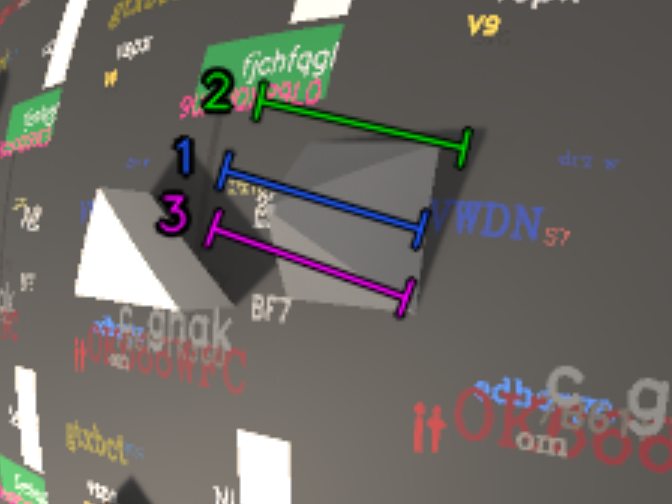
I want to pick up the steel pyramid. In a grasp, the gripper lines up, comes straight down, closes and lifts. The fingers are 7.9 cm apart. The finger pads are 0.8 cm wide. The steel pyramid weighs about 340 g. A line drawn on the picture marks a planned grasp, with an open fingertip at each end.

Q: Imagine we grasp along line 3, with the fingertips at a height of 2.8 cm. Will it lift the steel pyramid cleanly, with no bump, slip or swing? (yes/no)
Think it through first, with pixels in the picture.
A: Open fingertips: [213, 228] and [405, 297]
Way in: clear.
The fingers overlap it by 0.6 cm from their tips.
They meet a corner or a slope.
That's too steep for friction to hold.
Answer: no
